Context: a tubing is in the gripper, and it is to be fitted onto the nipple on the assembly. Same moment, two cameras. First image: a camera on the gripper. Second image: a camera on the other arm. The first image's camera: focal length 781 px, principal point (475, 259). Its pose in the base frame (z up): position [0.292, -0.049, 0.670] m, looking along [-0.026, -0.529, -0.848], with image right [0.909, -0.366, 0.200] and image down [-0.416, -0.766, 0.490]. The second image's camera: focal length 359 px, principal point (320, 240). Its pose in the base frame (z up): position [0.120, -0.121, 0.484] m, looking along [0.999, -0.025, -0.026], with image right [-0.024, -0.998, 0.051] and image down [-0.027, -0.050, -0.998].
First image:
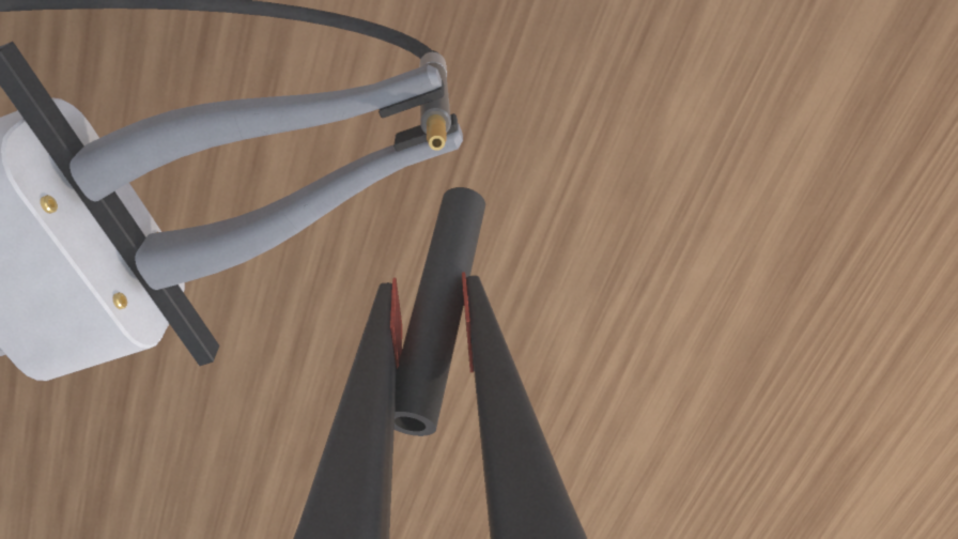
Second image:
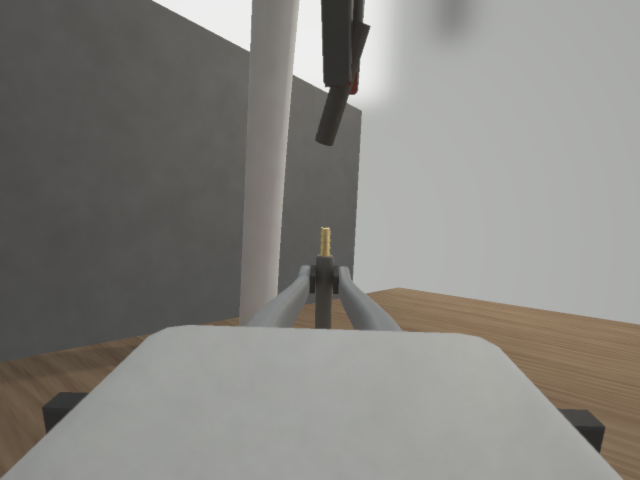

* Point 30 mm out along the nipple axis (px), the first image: (439, 196)
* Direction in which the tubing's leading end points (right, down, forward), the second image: [-0.29, 0.83, 0.49]
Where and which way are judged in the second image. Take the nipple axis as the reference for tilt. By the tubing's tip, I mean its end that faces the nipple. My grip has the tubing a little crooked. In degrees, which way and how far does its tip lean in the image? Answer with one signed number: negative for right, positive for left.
16°
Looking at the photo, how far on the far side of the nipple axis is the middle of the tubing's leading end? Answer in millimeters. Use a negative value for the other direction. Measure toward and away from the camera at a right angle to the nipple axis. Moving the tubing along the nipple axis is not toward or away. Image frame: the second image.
+5.9
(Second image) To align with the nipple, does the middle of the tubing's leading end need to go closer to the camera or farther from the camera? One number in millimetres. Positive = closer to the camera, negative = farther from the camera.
+5.9
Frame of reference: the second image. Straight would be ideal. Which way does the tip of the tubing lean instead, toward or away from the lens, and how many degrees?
Away from the lens, 21°
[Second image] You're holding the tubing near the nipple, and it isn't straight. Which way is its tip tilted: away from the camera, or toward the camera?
away
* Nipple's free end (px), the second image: (325, 227)
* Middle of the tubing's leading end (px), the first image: (464, 201)
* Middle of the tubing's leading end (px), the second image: (323, 142)
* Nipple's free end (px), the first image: (436, 143)
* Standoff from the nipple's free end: 39.8 mm
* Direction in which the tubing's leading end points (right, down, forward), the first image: [0.17, -0.79, 0.59]
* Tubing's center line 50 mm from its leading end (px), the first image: (410, 420)
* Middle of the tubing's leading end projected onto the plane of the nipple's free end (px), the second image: (321, 226)
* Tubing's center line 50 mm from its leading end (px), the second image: (359, 23)
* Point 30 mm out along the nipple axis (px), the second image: (327, 163)
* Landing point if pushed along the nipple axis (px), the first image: (456, 128)
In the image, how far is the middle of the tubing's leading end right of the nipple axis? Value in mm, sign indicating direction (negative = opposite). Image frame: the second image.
-1.8
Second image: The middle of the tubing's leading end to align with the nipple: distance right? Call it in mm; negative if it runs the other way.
+1.8
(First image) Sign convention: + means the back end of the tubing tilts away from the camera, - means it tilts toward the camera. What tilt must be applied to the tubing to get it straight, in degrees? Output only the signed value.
-22
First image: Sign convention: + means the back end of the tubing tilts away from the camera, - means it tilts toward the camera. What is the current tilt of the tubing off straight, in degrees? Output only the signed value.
+22
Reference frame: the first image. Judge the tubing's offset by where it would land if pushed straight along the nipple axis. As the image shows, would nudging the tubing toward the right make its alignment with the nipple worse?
Yes
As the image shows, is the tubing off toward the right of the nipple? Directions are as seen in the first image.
Yes
